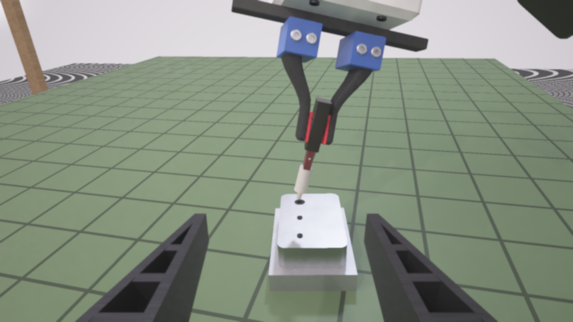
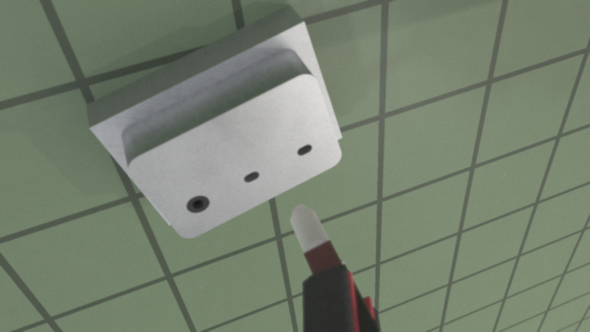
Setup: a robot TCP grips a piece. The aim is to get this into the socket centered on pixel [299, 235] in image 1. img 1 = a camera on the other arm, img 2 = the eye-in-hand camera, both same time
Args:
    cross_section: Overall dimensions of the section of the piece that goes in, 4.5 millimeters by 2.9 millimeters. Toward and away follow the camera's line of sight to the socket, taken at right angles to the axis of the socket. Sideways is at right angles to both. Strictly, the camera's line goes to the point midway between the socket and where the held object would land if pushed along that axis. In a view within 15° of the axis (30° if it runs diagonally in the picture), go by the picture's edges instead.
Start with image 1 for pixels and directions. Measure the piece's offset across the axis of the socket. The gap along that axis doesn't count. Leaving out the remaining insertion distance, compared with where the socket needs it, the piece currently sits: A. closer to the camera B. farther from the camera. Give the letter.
B
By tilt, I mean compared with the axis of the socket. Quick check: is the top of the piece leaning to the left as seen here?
No.
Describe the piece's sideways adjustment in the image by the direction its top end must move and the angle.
Left, 13.8°
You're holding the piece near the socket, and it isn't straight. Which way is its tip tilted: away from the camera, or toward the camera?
toward
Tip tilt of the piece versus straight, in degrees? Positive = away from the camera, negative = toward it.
-1.6°
